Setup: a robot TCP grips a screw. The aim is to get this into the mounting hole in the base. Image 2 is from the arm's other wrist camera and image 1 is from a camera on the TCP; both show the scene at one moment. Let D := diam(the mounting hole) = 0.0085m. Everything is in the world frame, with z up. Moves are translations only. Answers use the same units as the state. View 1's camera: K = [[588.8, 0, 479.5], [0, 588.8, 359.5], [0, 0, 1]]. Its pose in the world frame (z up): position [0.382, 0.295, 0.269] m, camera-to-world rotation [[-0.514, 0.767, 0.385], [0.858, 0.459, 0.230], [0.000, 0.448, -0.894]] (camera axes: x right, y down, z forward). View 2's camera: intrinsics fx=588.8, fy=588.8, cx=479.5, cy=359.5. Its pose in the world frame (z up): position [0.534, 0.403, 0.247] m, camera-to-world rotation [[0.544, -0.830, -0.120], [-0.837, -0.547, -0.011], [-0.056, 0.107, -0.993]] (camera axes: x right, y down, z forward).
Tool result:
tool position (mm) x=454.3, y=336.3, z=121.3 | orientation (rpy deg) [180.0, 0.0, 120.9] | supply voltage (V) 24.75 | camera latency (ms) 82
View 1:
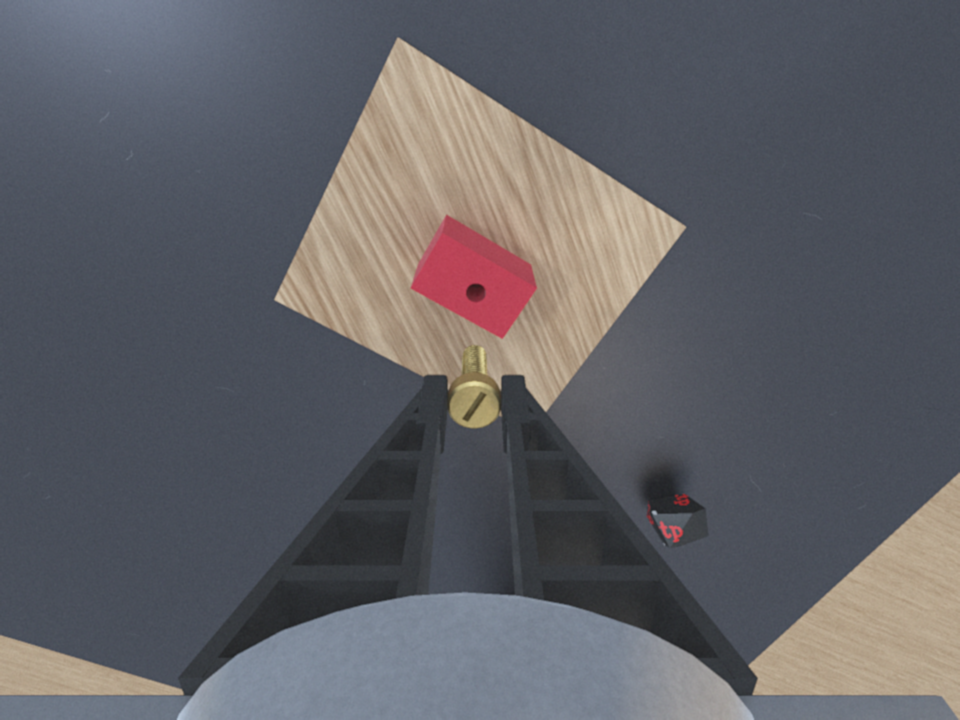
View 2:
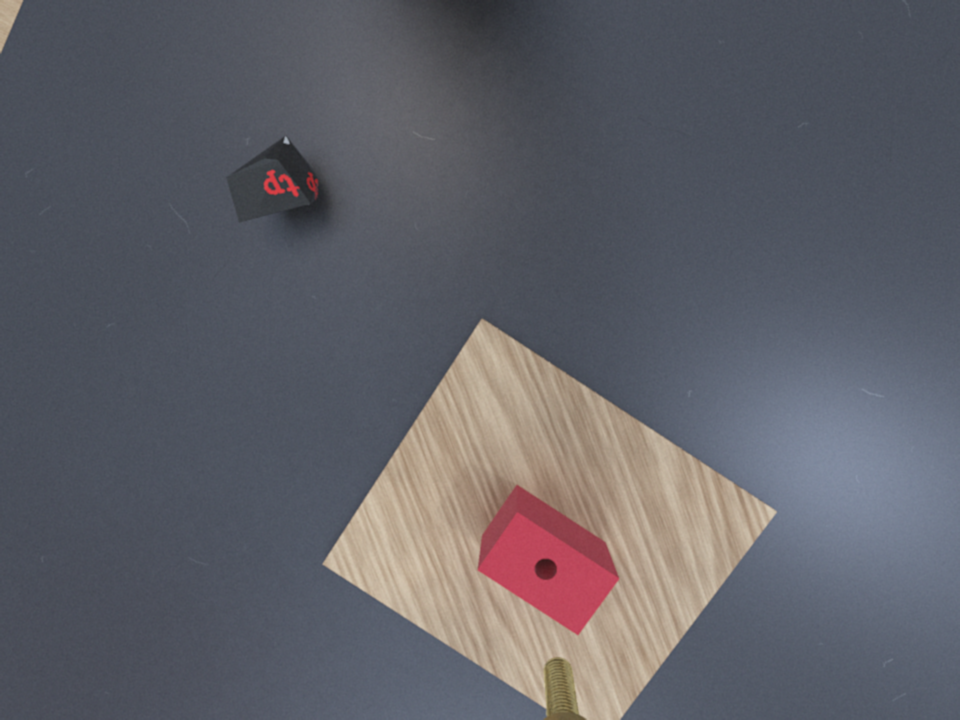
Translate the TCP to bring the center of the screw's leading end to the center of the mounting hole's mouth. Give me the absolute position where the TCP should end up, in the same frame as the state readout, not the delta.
x=454.4, y=336.5, z=62.0
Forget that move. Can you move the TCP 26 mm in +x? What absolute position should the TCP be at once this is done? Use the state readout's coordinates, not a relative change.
x=480.3, y=336.3, z=121.3
